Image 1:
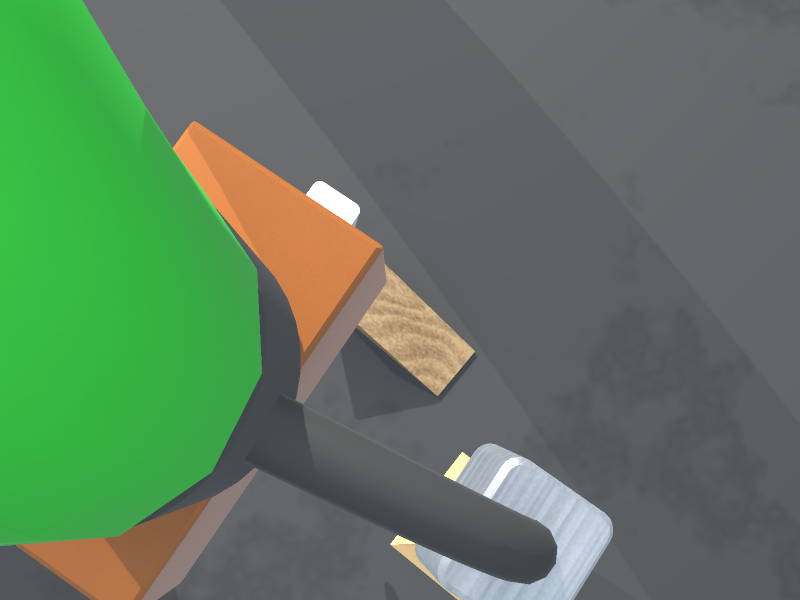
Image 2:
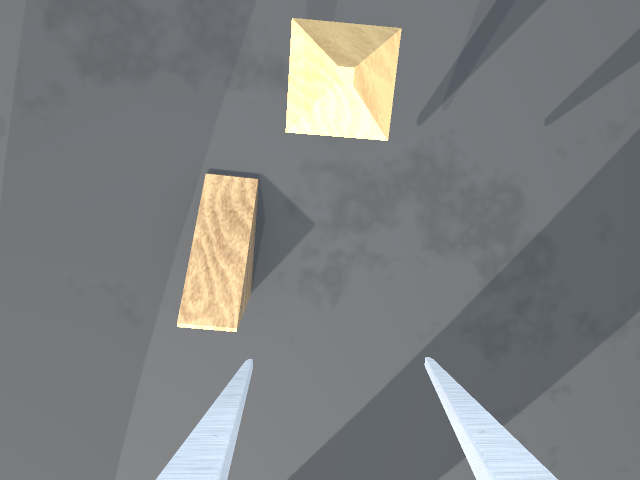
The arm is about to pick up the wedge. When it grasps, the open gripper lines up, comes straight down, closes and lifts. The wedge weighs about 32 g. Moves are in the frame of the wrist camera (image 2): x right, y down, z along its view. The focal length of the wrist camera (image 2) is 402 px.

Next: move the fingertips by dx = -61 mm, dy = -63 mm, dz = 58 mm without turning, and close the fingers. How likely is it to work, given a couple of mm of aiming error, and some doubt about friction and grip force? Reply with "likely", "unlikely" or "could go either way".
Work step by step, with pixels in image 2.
Open fingertips: (151, 205) and (275, 205)
Their height above the table: 23 mm
Way in: clear.
Between the pads: nothing. They close 10 mm short of it.
Answer: unlikely
